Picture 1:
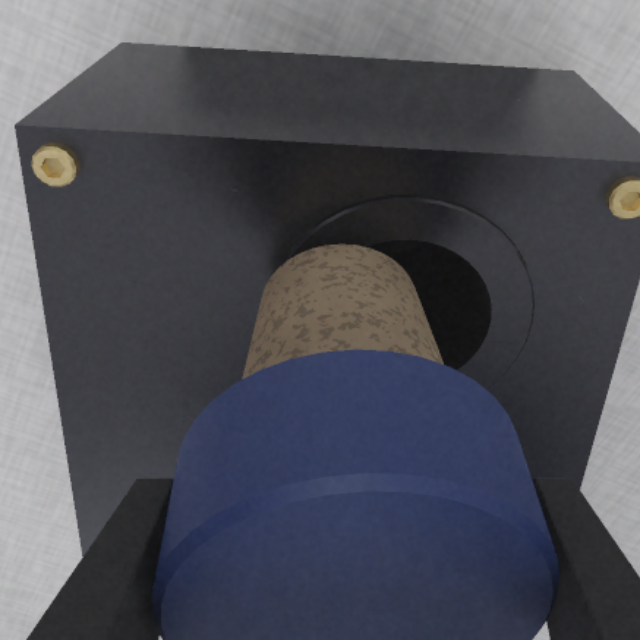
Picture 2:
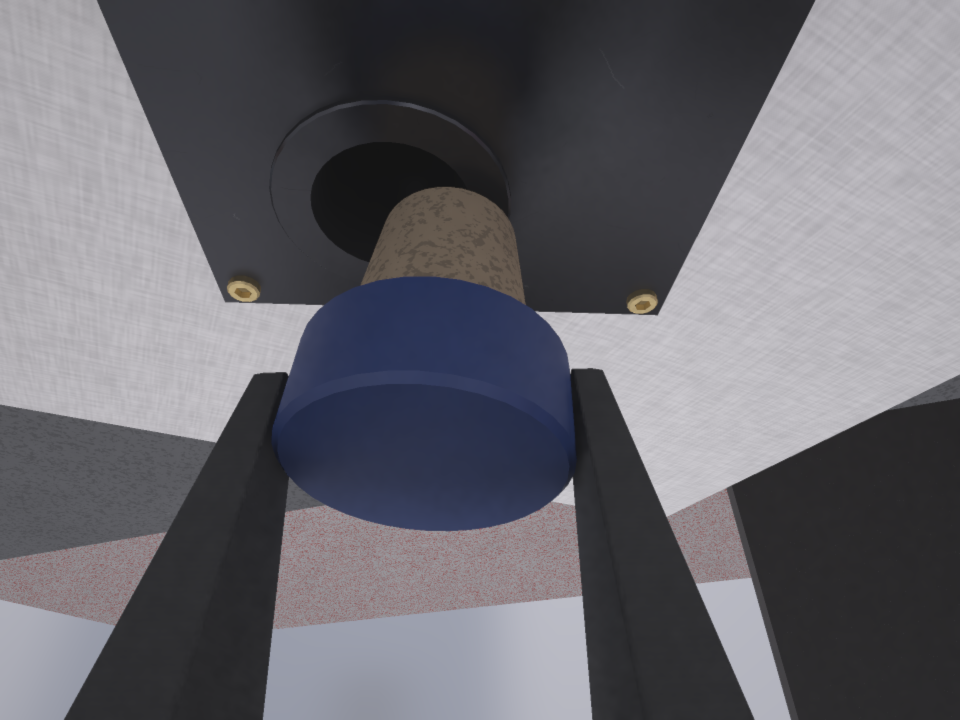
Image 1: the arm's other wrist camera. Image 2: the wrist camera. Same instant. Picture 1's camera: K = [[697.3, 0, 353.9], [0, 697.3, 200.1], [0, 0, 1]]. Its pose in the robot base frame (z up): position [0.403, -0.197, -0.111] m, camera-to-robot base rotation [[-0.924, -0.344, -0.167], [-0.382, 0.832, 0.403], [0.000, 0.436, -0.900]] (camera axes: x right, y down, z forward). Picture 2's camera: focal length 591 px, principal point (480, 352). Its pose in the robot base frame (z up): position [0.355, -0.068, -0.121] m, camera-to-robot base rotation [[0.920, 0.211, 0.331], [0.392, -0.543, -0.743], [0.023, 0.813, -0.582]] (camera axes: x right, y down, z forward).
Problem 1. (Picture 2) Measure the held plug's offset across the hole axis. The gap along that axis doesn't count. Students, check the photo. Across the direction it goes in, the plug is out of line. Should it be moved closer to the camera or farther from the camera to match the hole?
Closer

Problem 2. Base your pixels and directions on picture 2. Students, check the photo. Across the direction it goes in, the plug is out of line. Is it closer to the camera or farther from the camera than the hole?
Farther

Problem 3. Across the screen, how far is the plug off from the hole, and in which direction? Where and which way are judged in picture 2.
10.5 mm to the right

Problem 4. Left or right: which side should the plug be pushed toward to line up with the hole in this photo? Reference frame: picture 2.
left

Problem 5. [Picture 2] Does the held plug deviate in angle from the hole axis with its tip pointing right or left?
Right

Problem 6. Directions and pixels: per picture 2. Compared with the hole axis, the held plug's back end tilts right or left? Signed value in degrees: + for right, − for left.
-4

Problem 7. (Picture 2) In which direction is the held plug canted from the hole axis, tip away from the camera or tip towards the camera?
Away

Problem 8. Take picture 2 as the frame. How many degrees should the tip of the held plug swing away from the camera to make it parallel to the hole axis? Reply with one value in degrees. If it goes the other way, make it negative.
-4
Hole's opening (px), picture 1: (402, 317)
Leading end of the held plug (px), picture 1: (339, 308)
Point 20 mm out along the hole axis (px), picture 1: (411, 404)
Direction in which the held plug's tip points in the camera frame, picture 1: [-0.06, -0.51, 0.86]
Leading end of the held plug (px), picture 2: (449, 244)
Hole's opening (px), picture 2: (392, 211)
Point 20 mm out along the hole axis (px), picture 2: (384, 295)
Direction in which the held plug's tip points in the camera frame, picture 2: [0.04, -0.76, 0.65]
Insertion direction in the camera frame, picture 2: [-0.02, -0.81, 0.58]
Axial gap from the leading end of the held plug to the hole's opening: 3.9 mm
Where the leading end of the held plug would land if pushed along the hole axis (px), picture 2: (449, 229)
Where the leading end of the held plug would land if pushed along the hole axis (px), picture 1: (339, 294)

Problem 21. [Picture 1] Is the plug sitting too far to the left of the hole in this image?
Yes

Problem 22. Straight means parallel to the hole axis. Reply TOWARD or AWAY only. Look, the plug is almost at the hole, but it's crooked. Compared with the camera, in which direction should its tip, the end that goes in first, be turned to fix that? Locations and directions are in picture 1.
AWAY

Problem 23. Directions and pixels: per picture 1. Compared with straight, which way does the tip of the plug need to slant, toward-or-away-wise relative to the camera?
Away from the camera
